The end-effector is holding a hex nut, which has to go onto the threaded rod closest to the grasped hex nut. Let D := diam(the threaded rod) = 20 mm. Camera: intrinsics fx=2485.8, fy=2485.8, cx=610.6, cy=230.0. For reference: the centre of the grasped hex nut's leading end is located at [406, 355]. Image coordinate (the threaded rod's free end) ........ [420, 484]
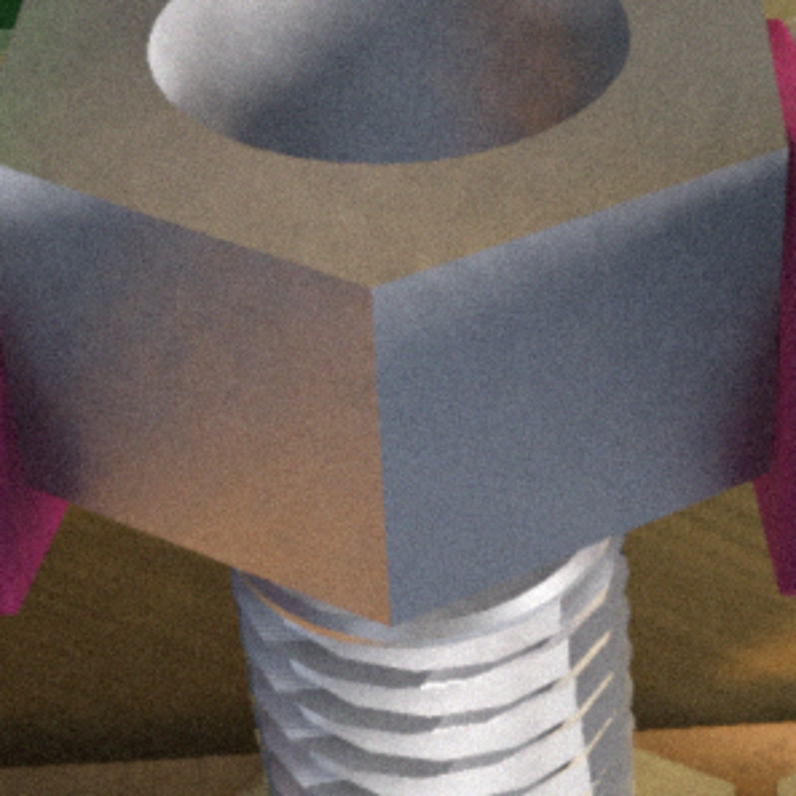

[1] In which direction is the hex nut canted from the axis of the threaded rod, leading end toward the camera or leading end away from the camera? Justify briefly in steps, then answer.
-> Leading end at [406, 355]
10 mm back along its center line: [397, 173]
If it were straight, that would be at [388, 182]
The difference has a component of 8.8 px away from the camera
At about 13.6 px/mm, that's 8.8 / 13.6 = 0.6 mm
Its rear end leans asin(0.6 / 10) = 3° that way, so its leading end points toward the camera
Answer: Toward
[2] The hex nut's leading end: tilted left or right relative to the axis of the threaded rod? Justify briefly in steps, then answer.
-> Leading end at [406, 355]
10 mm back along its center line: [397, 173]
If it were straight, that would be at [388, 182]
The difference has a component of 10.6 px right
At about 22.86 px/mm, that's 10.6 / 22.86 = 0.5 mm
Its rear end leans asin(0.5 / 10) = 3° that way, so its leading end points left
Answer: Left
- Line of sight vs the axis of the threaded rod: 46°
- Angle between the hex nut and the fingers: 71°
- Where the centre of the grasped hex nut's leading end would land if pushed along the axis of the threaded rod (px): [420, 484]
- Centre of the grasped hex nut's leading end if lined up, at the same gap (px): [406, 355]
